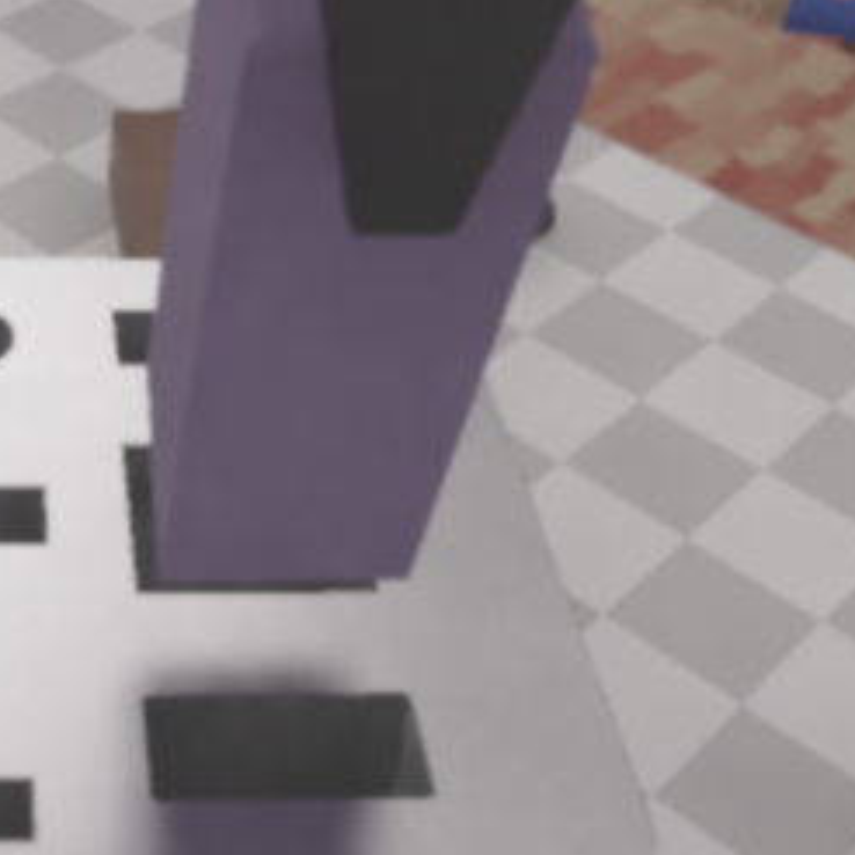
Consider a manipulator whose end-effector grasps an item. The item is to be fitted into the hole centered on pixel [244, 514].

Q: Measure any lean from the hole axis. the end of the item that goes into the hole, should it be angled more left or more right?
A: right

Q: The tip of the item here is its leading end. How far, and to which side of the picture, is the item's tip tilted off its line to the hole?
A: 4° to the left

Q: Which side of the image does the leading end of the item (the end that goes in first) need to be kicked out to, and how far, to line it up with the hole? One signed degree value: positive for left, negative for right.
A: -4°

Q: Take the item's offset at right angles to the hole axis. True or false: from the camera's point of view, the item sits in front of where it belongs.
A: True

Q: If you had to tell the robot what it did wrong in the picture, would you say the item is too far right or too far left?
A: I'd say it's too far right.

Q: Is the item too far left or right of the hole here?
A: right

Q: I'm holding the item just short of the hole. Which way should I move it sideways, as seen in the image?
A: Left.

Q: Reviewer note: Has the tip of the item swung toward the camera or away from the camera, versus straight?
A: The tip has swung 19° away from the camera.
